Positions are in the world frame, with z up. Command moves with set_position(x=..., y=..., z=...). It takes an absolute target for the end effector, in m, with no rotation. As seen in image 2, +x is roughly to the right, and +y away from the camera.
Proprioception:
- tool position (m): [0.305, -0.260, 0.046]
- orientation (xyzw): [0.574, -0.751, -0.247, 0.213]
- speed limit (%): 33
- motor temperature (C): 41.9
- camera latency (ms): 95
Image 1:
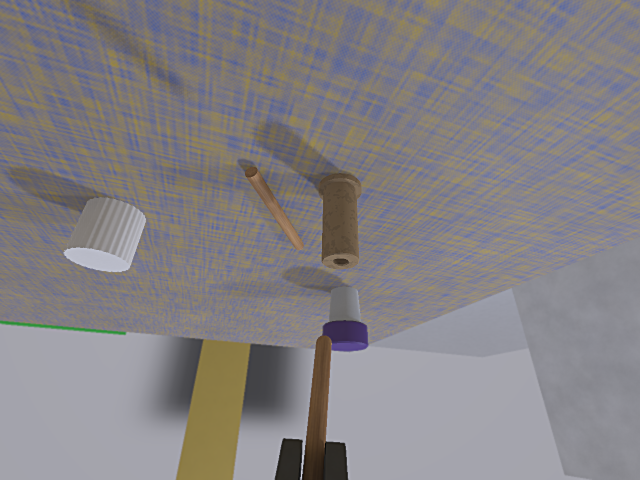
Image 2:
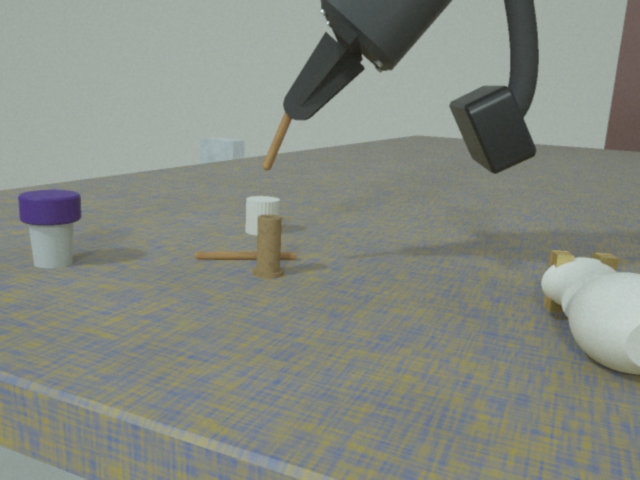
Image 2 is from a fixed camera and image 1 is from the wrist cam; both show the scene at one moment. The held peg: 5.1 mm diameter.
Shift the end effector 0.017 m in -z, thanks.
set_position(x=0.305, y=-0.260, z=0.029)
